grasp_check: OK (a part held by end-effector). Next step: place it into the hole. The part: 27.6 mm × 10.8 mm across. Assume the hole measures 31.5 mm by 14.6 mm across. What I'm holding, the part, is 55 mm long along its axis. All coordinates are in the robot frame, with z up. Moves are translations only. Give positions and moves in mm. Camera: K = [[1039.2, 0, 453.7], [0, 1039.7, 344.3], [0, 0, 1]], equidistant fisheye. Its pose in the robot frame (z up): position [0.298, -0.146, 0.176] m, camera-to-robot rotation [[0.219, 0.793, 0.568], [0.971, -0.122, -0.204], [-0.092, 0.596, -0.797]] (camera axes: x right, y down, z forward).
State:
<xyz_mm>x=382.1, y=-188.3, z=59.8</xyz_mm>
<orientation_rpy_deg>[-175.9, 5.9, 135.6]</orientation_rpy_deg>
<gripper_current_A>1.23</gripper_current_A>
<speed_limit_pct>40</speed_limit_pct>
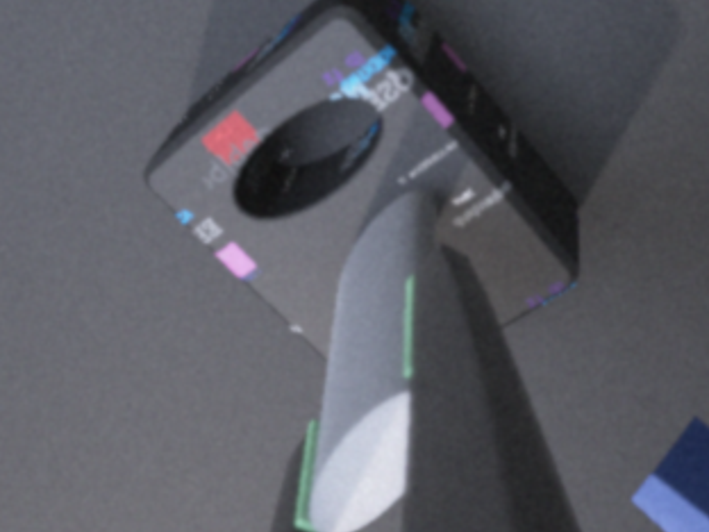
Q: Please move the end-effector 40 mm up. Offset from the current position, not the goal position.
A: x=0.0, y=0.0, z=40.0
